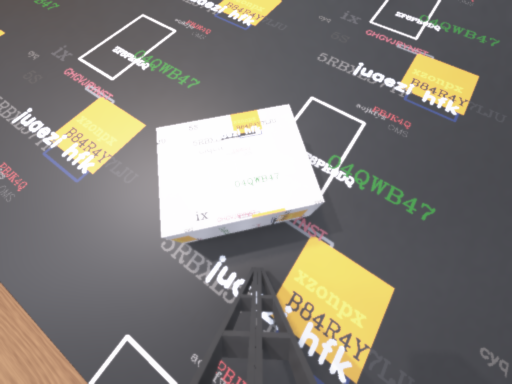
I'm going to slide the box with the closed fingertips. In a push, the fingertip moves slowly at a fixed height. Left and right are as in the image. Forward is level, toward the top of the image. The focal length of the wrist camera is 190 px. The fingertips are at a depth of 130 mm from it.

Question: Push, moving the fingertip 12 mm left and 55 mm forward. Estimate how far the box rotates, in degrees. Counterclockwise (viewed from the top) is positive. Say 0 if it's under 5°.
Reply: 0
